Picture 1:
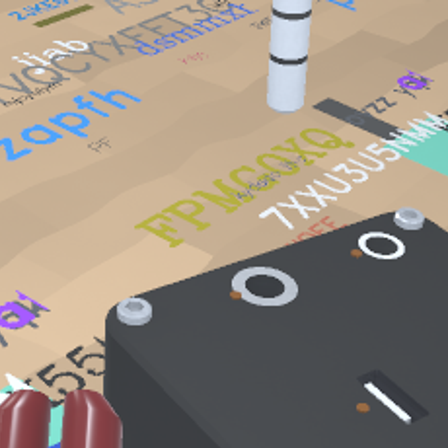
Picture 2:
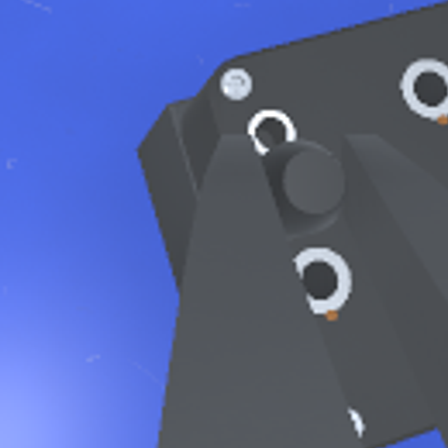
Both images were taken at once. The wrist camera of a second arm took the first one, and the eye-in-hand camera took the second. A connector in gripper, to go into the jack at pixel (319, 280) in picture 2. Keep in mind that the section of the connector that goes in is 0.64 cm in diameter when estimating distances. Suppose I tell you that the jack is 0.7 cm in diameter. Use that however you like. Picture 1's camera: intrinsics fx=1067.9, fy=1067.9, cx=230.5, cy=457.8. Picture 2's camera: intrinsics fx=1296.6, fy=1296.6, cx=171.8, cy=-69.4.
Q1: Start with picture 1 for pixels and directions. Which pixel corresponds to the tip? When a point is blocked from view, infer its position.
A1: (284, 107)
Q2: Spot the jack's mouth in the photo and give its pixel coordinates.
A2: (264, 286)
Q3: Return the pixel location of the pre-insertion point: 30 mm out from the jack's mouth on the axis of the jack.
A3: (289, 125)
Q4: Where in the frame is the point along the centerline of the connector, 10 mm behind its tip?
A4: (288, 51)
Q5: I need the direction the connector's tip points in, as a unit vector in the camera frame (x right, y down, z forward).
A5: [-0.03, 0.71, 0.70]
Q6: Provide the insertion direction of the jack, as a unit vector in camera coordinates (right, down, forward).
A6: [-0.10, 0.71, 0.69]
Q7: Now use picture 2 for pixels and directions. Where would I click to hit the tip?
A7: (234, 212)
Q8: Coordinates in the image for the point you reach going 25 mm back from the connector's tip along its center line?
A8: (267, 199)
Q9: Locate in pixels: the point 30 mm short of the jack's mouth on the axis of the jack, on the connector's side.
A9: (369, 261)
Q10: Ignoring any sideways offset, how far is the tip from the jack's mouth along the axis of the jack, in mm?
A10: 22 mm
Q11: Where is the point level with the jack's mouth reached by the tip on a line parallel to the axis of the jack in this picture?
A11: (208, 231)
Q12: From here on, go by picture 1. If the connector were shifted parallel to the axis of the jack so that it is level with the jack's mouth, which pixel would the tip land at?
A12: (268, 219)
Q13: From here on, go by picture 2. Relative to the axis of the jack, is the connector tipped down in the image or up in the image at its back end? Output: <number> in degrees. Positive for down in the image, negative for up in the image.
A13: 4.2
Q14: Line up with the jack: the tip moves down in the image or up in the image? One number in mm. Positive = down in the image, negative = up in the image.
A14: 8
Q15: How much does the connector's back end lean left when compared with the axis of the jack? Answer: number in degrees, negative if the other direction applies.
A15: 0.8
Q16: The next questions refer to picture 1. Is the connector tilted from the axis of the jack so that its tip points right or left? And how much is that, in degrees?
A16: 4.2° right
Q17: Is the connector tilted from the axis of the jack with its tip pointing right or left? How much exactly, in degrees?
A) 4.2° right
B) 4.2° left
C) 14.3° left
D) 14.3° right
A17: A
